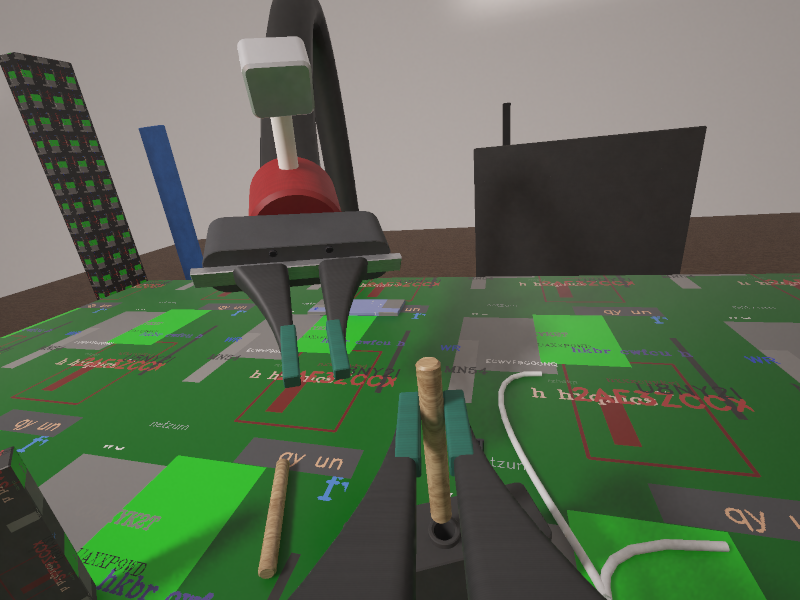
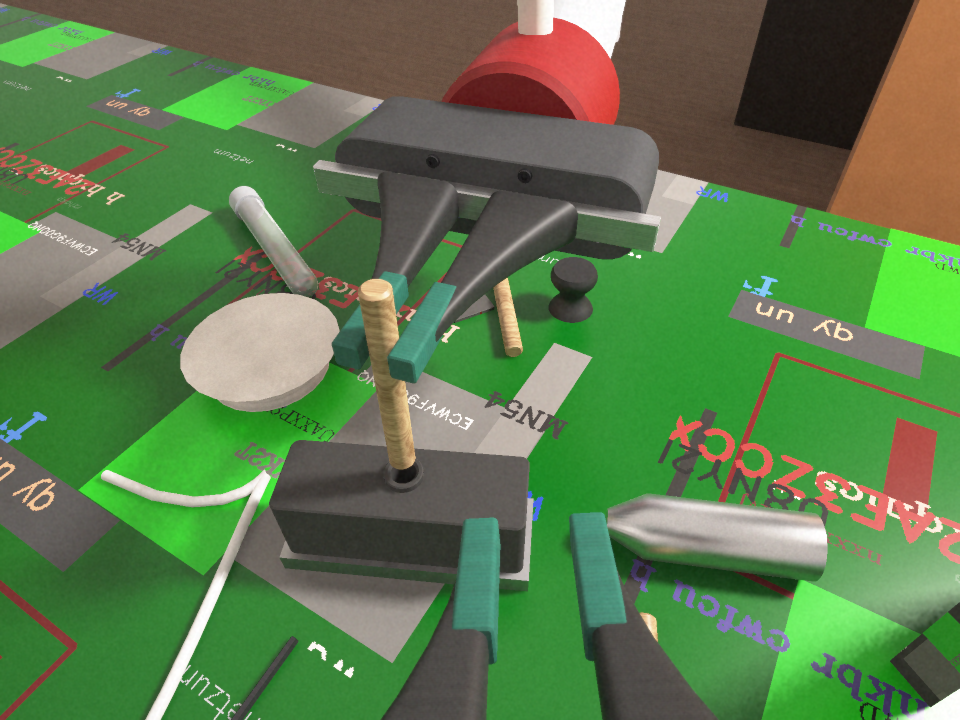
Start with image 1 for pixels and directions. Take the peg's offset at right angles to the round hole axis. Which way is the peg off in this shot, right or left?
It's off to the left.
